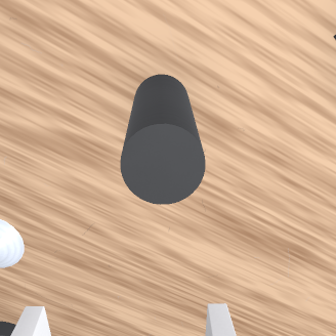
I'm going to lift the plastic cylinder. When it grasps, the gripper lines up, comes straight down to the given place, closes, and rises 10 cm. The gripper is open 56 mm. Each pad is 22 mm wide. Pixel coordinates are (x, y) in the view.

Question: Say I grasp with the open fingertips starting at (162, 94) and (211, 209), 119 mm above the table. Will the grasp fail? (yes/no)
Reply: yes
